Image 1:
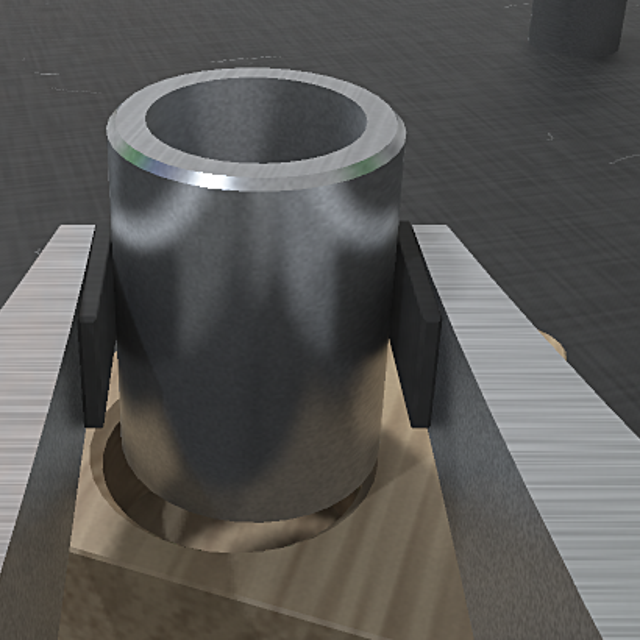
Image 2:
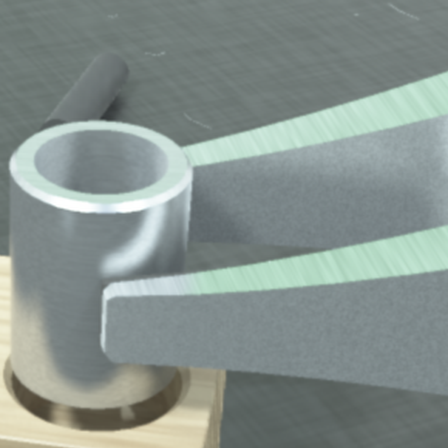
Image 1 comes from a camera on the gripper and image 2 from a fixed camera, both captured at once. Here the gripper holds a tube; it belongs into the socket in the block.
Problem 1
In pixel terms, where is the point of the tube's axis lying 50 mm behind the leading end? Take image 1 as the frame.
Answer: (255, 123)

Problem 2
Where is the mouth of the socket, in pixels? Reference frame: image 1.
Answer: (233, 446)

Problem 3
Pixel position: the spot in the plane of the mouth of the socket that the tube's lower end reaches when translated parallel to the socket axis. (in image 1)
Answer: (249, 445)

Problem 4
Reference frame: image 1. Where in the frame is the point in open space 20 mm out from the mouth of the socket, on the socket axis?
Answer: (234, 336)

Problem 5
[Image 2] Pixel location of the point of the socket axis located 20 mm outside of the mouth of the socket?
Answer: (99, 301)

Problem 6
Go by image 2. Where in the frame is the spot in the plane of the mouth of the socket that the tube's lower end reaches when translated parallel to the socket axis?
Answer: (93, 367)

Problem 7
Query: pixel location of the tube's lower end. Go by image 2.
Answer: (94, 357)

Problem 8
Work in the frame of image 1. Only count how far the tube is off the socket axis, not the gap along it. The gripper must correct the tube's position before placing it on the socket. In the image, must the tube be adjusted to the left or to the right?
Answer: To the left

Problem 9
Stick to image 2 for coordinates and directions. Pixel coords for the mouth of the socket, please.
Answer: (96, 373)

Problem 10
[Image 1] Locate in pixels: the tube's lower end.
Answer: (250, 430)

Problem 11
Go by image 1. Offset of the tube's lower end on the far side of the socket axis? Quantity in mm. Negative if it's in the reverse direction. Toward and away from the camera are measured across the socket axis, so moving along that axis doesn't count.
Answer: 0

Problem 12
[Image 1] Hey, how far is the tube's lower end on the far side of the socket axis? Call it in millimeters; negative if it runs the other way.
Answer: 0

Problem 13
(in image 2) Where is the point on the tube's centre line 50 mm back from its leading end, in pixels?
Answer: (101, 165)
